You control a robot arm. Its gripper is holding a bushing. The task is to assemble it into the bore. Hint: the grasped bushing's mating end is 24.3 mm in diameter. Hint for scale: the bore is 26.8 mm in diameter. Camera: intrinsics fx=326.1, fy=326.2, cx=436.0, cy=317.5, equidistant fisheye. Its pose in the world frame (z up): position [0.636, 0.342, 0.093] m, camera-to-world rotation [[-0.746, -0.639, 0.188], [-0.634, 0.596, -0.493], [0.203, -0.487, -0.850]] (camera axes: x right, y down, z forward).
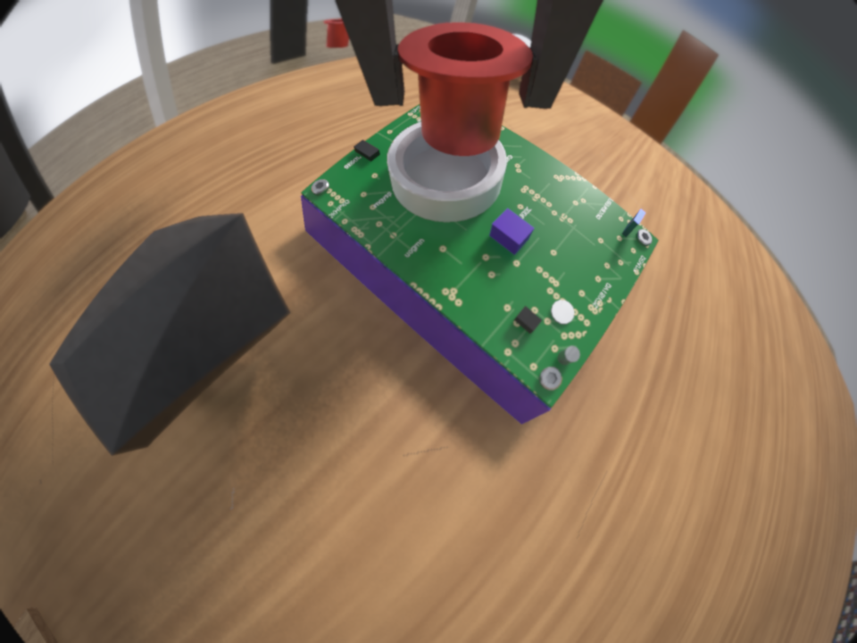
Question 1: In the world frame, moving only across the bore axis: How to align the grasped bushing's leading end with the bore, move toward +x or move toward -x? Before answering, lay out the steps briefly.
Move to the right ≈ -3.9 mm, along [-0.78, -0.59, 0.20]
Move away from the viewer ≈ -8.8 mm, along [0.62, -0.74, 0.25]
x: -3.9 × -0.78 + -8.8 × 0.62 = -2.4 mm
So: -x
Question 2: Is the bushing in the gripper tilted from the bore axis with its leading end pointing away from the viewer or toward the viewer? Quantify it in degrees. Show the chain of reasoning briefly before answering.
If it were straight, the bushing would be seen about 49° from end-on
It's seen about 49° from end-on
Its tail end leans 49 - 49 = 0°
So: 0°
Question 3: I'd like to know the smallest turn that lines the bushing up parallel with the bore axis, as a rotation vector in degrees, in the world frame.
[0, 0, 0]
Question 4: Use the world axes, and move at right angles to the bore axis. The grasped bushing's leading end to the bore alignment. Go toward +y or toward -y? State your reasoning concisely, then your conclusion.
Move to the right ≈ -3.9 mm, along [-0.78, -0.59, 0.20]
Move away from the viewer ≈ -8.8 mm, along [0.62, -0.74, 0.25]
y: -3.9 × -0.59 + -8.8 × -0.74 = 8.8 mm
So: +y
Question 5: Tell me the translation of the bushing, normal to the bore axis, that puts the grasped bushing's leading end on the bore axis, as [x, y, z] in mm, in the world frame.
[-2.4, 8.9, -3.0]
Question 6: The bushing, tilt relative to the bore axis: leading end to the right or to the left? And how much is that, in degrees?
0°
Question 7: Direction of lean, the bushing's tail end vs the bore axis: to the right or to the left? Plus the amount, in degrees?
0°
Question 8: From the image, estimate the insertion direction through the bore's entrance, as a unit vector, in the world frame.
[0.00, -0.32, -0.95]
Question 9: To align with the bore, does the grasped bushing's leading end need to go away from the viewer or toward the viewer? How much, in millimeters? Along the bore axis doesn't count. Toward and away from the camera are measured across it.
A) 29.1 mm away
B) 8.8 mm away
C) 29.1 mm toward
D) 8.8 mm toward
D
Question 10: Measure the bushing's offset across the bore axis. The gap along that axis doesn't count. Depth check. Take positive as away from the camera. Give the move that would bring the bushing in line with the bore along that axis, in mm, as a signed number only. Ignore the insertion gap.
-8.8
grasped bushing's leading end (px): (460, 129)
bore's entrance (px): (447, 153)
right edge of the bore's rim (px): (491, 156)
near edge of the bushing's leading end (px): (460, 156)
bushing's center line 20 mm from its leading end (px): (463, 77)
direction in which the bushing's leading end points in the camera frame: [0.01, 0.27, 0.96]
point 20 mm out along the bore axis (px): (447, 101)
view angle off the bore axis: 45°
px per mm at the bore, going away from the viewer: 2.3
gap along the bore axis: 2.4 mm
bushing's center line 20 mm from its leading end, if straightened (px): (464, 77)
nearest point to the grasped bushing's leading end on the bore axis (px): (447, 147)
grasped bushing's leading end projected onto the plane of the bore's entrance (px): (460, 135)
